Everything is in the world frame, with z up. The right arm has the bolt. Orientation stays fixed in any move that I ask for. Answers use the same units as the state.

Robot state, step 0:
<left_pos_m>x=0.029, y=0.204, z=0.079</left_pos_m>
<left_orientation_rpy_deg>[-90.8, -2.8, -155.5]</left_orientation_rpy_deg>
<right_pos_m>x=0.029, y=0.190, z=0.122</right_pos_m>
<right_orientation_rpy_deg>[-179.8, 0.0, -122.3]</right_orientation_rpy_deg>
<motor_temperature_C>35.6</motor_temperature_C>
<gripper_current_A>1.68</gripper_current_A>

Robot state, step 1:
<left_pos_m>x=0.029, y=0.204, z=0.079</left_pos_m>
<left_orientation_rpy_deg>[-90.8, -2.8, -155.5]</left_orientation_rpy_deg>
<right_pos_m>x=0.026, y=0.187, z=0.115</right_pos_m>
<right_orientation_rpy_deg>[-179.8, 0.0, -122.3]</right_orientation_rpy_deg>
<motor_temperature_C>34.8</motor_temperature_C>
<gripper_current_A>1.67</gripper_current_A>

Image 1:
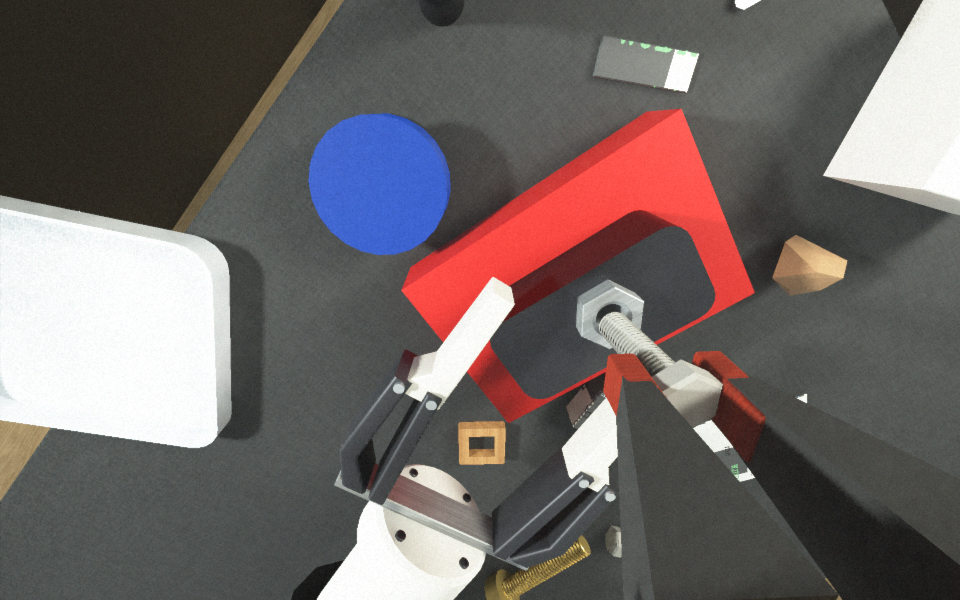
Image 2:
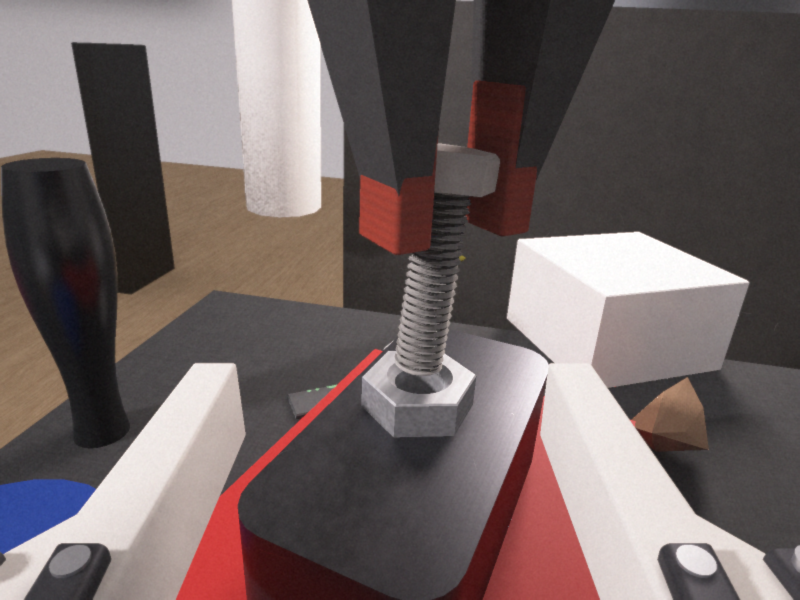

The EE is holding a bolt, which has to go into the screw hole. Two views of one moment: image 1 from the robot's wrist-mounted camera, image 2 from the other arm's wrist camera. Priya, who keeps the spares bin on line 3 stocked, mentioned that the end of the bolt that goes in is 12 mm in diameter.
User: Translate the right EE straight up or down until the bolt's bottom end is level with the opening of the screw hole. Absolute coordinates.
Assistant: x=0.026, y=0.187, z=0.111
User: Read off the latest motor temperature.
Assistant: 34.8 C
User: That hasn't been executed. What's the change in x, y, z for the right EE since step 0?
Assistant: x=-0.003, y=-0.003, z=-0.007
